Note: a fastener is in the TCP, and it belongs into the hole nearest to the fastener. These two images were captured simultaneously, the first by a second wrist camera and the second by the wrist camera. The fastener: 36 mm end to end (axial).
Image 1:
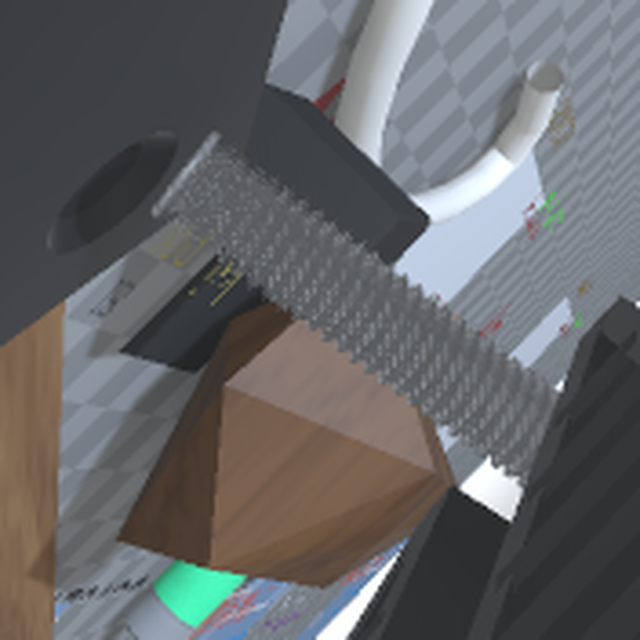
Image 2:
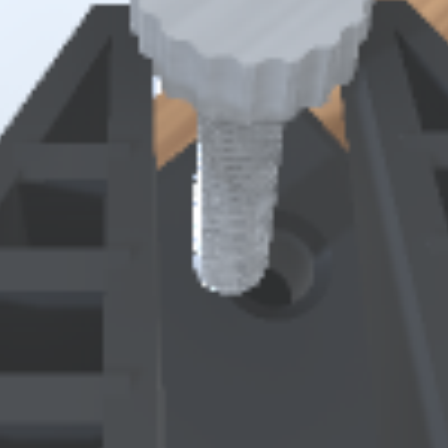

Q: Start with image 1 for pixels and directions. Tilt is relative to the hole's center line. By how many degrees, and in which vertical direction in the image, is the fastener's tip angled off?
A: 8° down
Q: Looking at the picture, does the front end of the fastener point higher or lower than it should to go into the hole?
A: lower
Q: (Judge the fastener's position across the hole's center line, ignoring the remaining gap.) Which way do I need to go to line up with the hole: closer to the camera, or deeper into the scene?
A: Deeper into the scene.
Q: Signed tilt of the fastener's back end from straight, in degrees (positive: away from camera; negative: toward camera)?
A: +17°
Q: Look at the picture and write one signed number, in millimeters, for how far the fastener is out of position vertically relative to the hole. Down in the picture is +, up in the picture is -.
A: -3.5 mm
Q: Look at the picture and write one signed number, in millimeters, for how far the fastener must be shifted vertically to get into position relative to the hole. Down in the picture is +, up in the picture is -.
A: +3.5 mm
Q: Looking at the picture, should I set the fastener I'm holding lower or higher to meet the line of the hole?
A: lower
